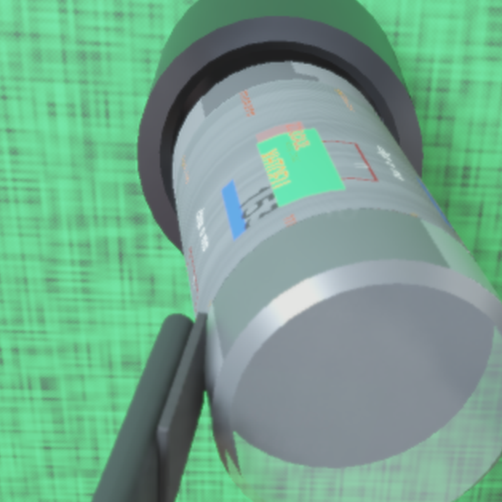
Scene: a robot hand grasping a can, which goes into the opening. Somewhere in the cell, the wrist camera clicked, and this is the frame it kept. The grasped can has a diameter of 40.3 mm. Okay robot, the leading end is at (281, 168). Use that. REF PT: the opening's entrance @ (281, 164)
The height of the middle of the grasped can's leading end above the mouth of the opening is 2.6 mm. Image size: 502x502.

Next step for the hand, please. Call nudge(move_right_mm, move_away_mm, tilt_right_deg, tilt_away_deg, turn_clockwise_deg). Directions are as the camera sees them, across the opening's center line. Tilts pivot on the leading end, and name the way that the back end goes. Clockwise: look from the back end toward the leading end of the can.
nudge(0.0, 0.2, -8, 0, 0)
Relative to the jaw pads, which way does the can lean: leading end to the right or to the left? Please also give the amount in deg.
14° left
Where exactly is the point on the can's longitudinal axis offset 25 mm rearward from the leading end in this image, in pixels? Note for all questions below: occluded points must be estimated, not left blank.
(302, 223)
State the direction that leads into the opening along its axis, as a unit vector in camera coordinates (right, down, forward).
[-0.06, -0.56, 0.83]
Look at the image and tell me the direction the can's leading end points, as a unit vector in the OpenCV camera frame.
[-0.19, -0.56, 0.81]
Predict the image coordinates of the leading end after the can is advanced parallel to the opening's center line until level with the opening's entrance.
(281, 163)
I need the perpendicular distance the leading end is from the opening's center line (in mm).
0.2
